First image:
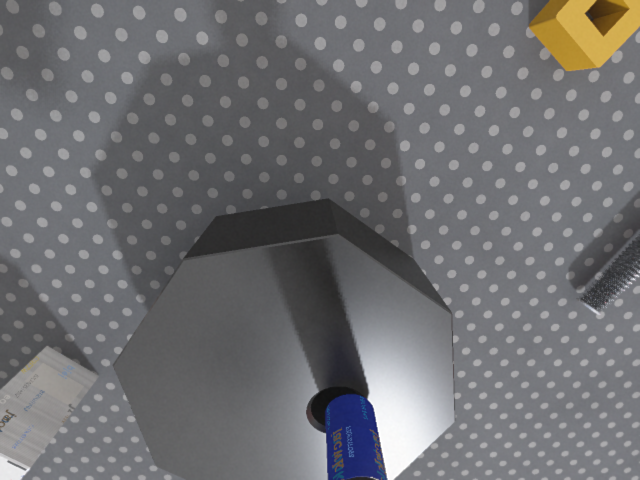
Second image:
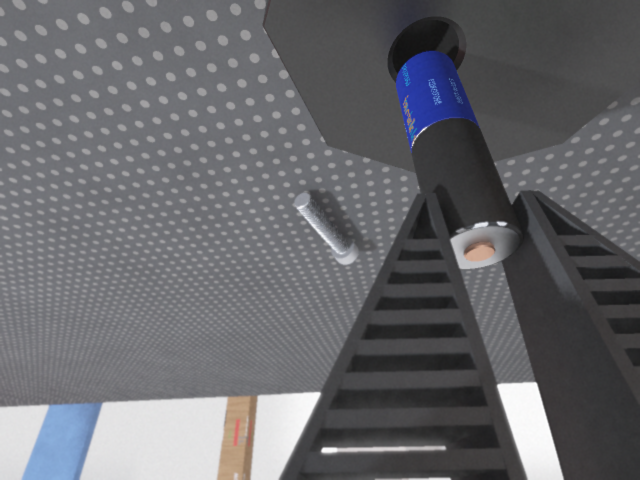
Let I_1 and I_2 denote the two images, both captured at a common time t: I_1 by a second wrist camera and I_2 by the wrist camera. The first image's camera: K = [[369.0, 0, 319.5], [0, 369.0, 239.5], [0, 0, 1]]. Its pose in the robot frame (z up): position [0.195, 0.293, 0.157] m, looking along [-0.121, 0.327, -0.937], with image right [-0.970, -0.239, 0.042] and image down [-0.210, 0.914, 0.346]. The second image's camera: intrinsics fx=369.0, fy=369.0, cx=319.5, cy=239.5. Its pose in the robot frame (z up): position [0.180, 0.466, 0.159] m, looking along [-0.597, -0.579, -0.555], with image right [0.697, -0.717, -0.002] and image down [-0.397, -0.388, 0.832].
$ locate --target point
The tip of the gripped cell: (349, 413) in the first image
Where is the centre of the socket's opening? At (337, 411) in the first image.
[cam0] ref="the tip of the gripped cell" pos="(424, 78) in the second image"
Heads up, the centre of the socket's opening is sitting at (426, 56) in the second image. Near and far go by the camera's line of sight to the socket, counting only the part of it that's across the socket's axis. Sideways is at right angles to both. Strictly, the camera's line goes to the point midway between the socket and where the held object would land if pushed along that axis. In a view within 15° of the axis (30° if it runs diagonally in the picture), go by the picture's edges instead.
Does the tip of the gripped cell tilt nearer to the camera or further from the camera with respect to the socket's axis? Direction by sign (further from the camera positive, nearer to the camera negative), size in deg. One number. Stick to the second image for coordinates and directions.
0.8
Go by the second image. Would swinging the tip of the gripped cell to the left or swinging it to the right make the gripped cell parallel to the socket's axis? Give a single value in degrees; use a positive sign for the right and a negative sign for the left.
1.4
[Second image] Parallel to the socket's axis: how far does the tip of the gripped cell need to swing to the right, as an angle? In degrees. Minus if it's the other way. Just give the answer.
1.4
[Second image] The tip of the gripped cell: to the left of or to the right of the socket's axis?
left
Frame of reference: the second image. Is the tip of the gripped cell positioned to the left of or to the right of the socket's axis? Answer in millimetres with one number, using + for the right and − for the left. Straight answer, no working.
-2
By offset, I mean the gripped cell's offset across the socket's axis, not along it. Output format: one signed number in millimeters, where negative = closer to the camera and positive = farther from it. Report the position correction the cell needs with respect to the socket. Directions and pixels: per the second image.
-5
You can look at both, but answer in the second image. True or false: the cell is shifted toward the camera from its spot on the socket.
False
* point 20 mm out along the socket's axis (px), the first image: (342, 458)
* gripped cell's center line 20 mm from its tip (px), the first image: (355, 462)
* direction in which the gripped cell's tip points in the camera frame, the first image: [-0.01, -0.34, 0.94]
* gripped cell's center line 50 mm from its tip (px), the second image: (462, 197)
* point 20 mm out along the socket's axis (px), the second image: (437, 96)
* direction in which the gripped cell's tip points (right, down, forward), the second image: [-0.01, -0.82, 0.57]
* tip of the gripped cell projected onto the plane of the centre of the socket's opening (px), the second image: (423, 71)
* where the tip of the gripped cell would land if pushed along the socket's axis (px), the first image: (348, 405)
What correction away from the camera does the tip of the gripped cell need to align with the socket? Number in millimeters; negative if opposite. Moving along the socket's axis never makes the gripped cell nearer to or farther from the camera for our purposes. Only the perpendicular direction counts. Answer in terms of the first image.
2
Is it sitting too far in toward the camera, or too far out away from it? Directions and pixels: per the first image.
Too far in toward the camera
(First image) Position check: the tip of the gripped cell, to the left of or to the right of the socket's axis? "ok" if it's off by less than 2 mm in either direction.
right
